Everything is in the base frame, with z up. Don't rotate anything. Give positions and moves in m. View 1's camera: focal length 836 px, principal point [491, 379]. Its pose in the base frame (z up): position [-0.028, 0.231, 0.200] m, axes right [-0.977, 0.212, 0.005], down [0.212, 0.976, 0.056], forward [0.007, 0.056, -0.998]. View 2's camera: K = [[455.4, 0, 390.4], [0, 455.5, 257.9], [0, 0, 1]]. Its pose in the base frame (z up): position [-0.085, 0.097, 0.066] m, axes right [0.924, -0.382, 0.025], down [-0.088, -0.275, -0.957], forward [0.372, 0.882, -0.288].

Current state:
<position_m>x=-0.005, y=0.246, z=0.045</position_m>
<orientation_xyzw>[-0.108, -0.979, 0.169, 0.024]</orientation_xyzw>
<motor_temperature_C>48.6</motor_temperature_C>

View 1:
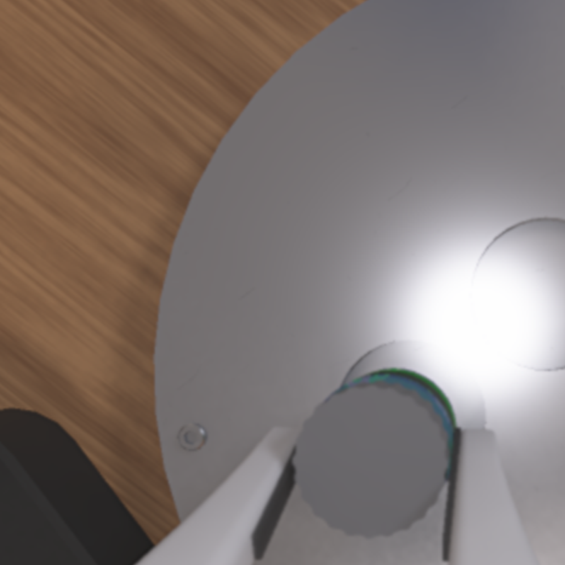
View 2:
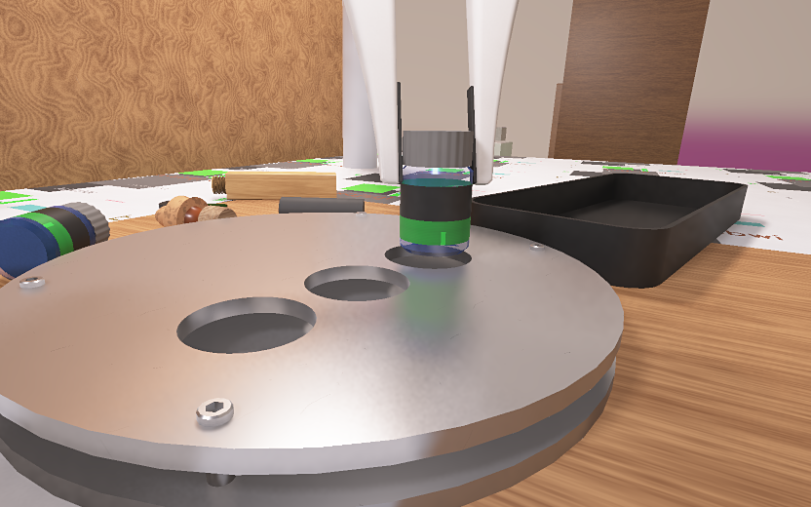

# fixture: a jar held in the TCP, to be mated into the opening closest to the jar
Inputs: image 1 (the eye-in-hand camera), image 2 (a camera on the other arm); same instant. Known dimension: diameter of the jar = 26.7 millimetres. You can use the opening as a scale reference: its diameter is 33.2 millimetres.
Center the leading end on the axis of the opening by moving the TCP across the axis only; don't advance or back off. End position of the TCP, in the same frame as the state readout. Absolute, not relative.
x=-0.008, y=0.244, z=0.045
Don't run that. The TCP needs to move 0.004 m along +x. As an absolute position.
x=-0.001, y=0.246, z=0.045
